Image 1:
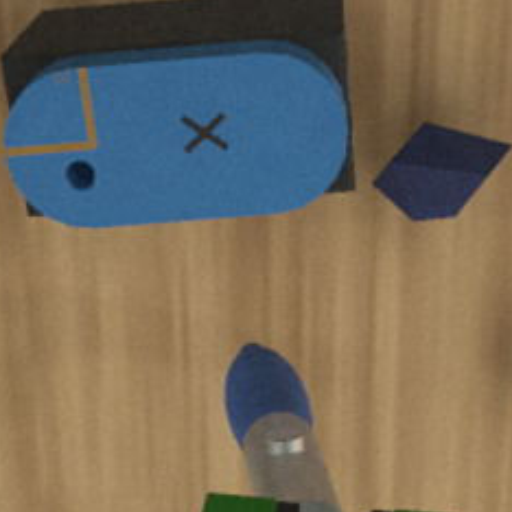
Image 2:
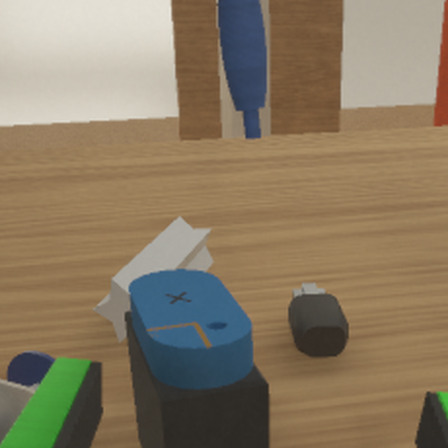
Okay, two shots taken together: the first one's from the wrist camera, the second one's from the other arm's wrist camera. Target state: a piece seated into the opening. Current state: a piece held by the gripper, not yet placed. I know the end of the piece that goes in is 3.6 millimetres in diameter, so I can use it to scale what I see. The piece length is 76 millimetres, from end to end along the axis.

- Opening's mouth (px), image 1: x=80, y=175
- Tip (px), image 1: x=252, y=355
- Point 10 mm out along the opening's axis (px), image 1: x=70, y=195
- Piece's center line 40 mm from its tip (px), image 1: x=287, y=472
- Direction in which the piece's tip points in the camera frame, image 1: [-0.13, -0.43, 0.89]
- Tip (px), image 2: x=253, y=138
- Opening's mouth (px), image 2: x=216, y=325
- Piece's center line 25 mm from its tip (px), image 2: x=239, y=11
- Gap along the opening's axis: 32.4 mm
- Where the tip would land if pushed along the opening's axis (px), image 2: x=256, y=278
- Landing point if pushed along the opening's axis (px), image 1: x=261, y=273
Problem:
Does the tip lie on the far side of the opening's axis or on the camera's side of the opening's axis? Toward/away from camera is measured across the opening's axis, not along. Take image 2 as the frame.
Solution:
Far side
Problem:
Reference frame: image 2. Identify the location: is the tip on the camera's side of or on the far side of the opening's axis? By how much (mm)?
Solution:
Far side, 27.1 mm
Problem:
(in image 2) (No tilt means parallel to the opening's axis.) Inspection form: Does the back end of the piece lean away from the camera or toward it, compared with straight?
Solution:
The back end leans 7° away from the camera.
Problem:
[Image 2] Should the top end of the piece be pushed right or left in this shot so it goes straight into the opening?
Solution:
Right.
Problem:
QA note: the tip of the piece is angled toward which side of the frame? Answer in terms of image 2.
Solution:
Right
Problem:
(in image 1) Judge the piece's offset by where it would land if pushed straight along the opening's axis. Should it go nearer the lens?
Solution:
Yes
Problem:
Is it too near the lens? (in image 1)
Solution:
No
